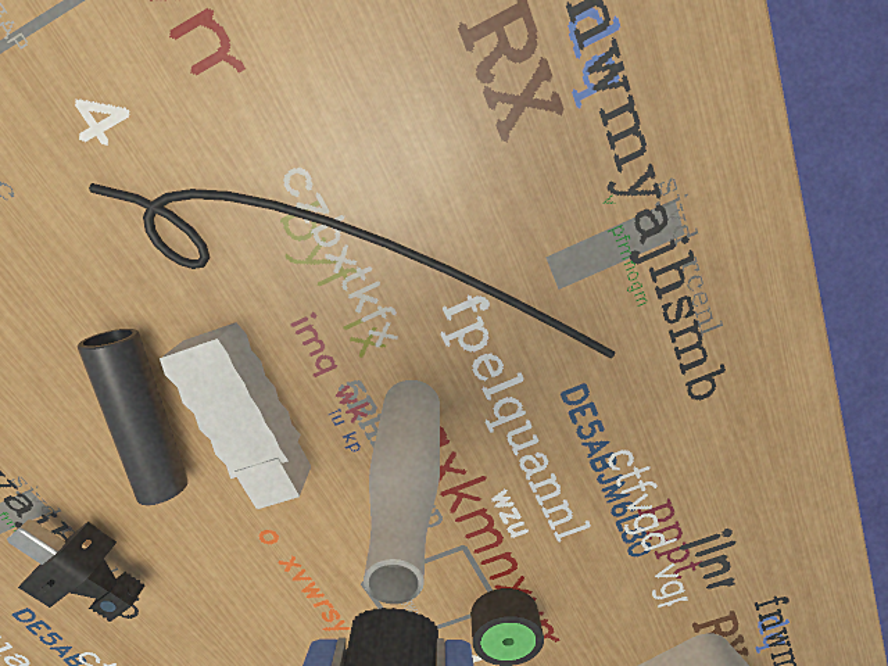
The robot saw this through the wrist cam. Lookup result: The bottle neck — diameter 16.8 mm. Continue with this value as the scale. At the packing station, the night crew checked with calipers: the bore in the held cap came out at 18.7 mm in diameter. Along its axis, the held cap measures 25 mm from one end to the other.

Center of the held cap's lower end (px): (395, 627)
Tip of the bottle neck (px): (393, 583)
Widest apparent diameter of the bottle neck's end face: 61 px
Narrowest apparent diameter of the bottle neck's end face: 44 px
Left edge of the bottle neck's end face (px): (363, 581)
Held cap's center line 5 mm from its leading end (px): (392, 648)
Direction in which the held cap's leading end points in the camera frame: [0.06, -0.60, 0.80]
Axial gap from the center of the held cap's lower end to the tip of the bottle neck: 3.9 mm
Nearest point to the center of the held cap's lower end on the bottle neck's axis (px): (392, 595)
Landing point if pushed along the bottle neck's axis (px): (396, 614)
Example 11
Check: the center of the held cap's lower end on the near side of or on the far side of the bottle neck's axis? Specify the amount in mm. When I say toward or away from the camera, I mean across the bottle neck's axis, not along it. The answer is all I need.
Far side, 12.2 mm
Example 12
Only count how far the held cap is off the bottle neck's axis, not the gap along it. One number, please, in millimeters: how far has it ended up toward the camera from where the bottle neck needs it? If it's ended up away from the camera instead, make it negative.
-12.2 mm
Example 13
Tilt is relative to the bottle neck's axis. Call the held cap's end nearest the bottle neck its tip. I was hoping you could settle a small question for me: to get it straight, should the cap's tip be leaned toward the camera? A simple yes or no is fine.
No
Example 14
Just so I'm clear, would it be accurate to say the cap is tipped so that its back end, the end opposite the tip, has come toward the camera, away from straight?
No
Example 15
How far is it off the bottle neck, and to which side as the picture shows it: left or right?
1.7 mm to the right
